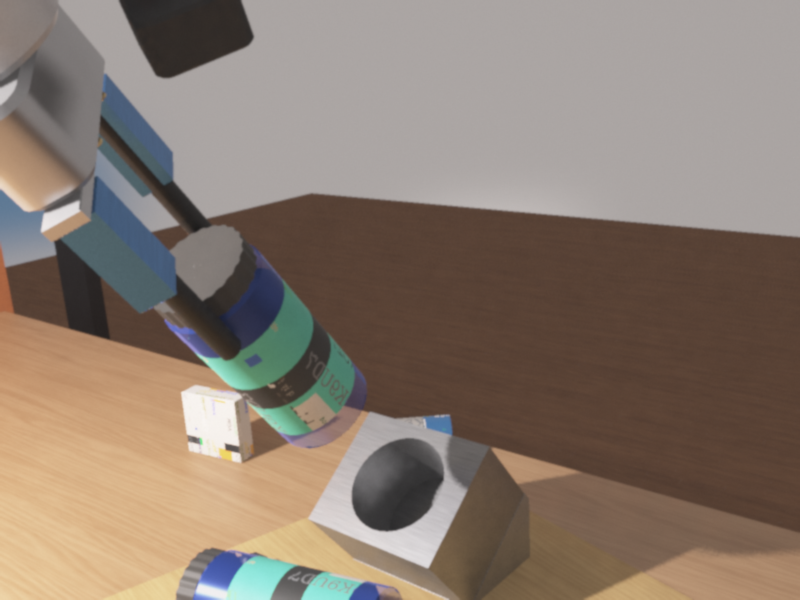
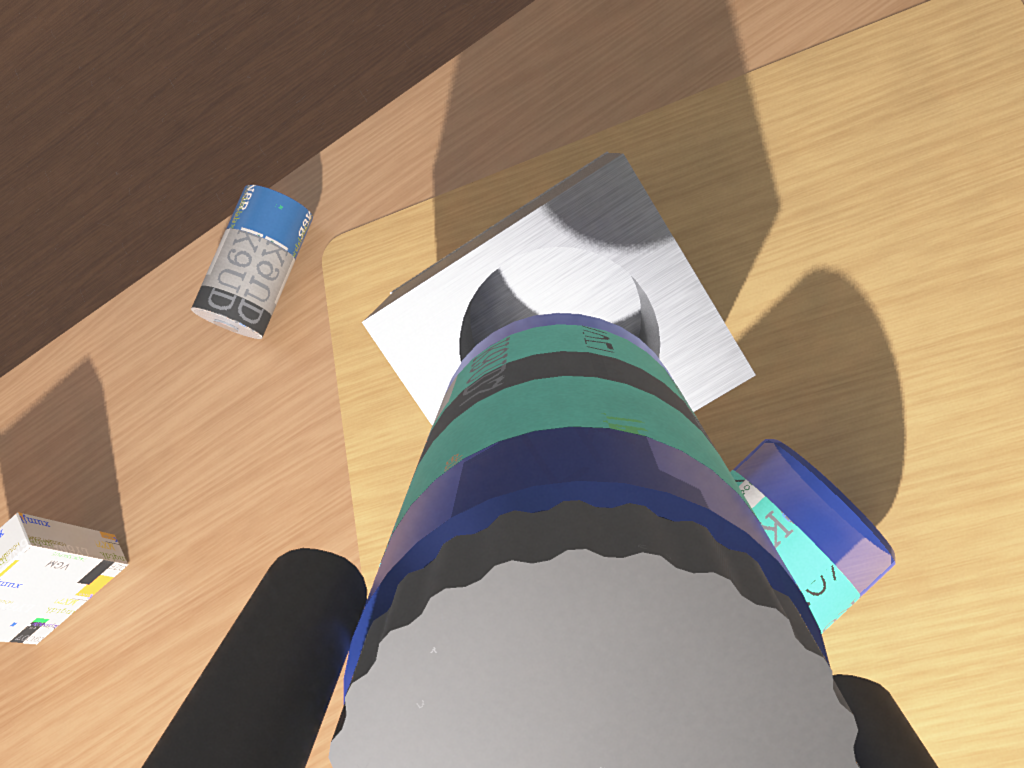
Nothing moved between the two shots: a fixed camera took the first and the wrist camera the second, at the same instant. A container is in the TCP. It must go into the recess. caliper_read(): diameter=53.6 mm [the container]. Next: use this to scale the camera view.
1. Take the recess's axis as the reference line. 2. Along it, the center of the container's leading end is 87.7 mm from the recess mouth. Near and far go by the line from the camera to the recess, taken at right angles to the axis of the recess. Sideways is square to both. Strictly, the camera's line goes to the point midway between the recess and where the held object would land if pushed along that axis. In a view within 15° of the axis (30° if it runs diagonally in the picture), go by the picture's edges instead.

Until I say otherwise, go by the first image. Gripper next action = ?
It's lined up and straight, so slide it straight in.
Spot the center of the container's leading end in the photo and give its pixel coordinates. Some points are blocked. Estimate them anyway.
[324, 406]
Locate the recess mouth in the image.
[396, 483]
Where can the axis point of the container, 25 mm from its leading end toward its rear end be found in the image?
[301, 381]
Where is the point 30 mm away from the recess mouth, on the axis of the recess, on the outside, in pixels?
[374, 459]
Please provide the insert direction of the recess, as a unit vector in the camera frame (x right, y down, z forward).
[0.43, 0.60, 0.68]
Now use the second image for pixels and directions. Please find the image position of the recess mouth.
[559, 348]
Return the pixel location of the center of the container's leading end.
[560, 431]
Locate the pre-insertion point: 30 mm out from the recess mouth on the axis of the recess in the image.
[561, 369]
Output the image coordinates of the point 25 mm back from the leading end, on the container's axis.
[563, 469]
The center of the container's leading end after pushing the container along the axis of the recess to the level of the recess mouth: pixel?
[553, 349]
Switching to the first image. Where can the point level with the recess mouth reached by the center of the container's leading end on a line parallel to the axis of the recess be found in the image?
[395, 481]
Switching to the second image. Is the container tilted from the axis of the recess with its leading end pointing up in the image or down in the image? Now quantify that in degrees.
0°
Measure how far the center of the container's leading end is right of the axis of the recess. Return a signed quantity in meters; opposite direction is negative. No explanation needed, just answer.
-0.0019
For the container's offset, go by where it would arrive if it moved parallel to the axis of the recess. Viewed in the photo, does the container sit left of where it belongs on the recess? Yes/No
Yes
